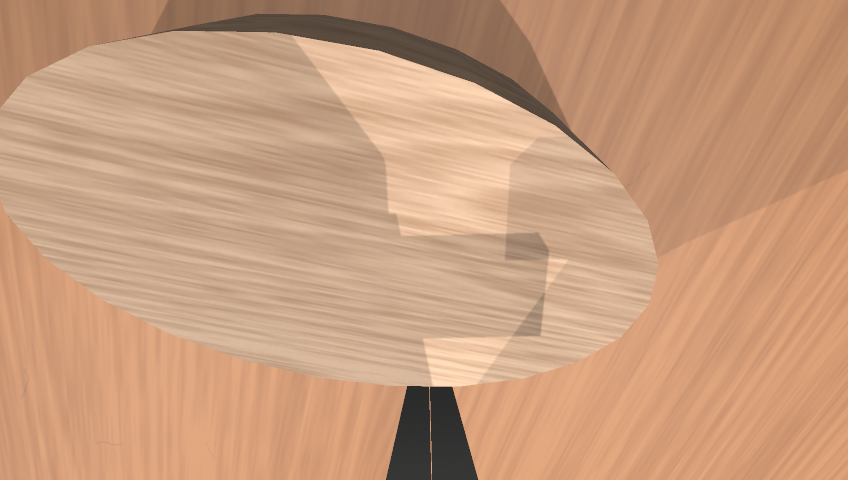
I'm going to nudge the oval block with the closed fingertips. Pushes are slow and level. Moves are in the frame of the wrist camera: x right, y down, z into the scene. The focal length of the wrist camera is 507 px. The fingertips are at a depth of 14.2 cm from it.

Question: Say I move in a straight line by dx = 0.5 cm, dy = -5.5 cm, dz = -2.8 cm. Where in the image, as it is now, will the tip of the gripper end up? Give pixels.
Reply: (451, 182)

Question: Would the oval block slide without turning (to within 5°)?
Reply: No

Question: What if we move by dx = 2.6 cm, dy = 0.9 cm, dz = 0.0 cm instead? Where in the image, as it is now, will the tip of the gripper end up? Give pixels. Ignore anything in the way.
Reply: (523, 420)
